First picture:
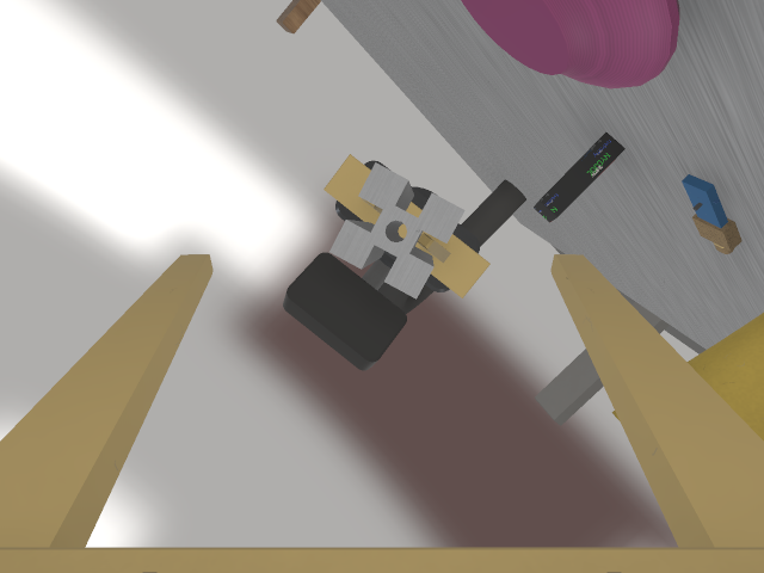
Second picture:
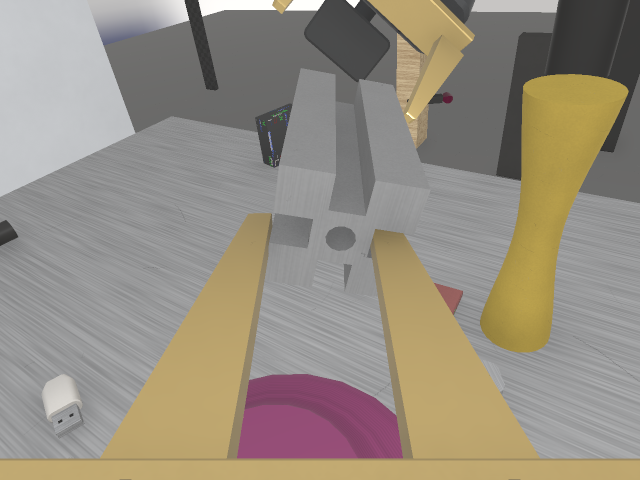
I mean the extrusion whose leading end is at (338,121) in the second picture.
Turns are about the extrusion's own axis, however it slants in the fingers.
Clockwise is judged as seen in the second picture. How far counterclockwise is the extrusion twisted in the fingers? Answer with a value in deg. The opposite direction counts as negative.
-10
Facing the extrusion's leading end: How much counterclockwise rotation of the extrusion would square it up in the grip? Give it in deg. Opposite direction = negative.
-10
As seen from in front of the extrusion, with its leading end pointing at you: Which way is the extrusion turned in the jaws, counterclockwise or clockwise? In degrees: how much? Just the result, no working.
Counterclockwise, 10°
